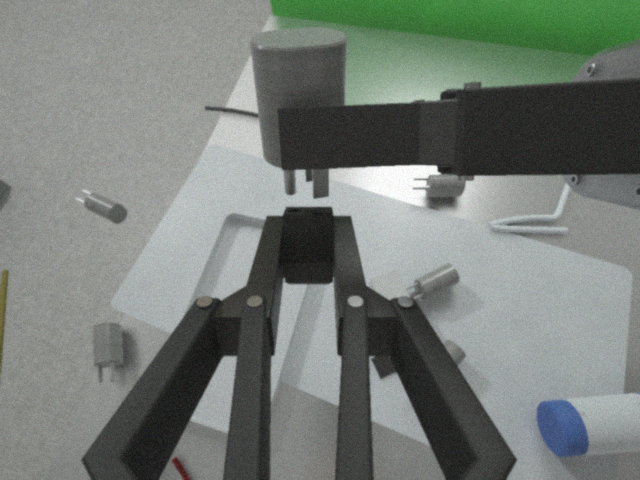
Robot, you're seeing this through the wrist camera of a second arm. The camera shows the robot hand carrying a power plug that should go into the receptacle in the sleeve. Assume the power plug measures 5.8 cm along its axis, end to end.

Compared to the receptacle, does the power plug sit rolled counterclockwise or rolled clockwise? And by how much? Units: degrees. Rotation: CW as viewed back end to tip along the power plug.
15° counterclockwise
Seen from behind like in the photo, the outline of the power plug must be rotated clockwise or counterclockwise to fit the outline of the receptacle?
clockwise
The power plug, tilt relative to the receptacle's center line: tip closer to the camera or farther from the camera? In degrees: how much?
26° farther
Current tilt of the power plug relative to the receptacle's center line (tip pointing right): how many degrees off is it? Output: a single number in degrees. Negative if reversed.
+1
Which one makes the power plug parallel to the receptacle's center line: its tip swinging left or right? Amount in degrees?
1° left
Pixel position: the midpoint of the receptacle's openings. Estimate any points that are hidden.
(308, 210)
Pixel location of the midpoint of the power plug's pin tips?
(304, 190)
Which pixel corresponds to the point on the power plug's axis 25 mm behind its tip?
(302, 134)
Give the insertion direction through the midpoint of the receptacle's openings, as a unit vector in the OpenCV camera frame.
[0.00, 0.96, 0.27]
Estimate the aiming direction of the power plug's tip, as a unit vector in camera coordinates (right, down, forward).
[0.01, 0.74, 0.67]
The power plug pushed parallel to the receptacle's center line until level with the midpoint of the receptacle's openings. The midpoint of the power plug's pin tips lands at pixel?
(304, 209)
